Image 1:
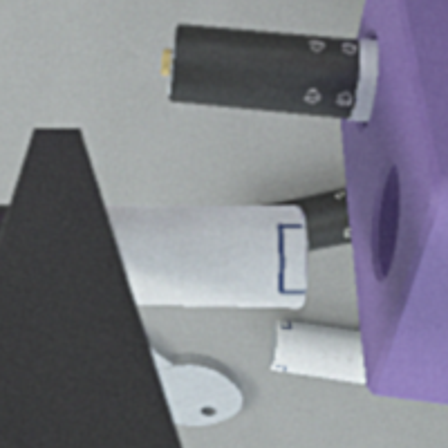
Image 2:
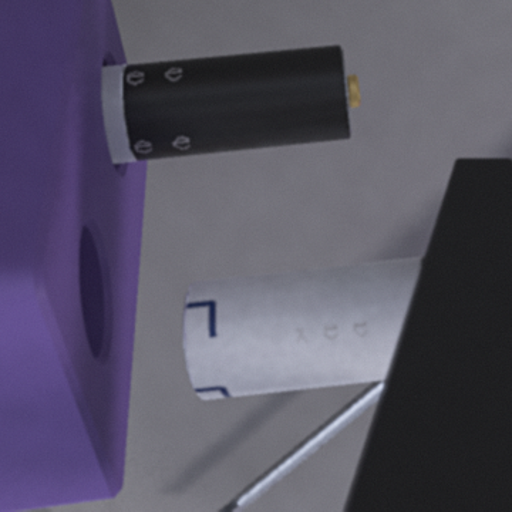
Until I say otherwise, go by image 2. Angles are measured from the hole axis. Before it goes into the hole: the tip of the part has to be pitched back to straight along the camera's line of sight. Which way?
Toward the lens

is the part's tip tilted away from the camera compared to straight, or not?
yes

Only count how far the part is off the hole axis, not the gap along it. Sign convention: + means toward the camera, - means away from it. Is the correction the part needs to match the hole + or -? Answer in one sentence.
The correction is -.

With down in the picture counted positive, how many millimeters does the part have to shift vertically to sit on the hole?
-5 mm
